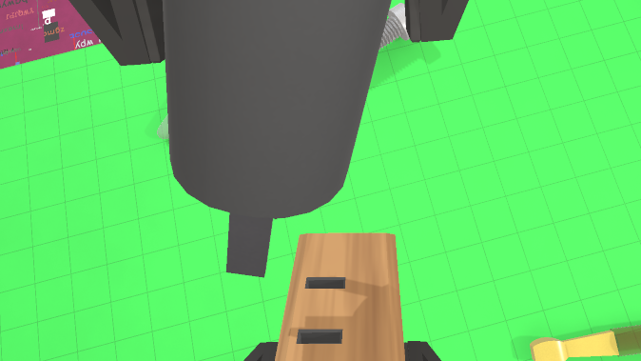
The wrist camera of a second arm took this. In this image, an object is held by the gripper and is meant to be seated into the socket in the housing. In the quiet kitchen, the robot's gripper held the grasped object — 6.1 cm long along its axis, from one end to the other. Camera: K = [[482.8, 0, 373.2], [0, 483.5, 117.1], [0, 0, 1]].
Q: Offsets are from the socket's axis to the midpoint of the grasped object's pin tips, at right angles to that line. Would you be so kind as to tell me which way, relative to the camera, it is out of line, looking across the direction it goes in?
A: Away from the camera
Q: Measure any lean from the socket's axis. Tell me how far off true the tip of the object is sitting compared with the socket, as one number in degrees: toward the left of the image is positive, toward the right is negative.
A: 9°
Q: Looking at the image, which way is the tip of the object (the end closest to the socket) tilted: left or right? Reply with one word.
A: left
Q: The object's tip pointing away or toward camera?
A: away
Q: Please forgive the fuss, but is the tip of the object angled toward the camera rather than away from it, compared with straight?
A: No
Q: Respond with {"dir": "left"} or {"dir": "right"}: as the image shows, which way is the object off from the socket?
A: {"dir": "left"}
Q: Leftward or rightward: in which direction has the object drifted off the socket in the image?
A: Leftward
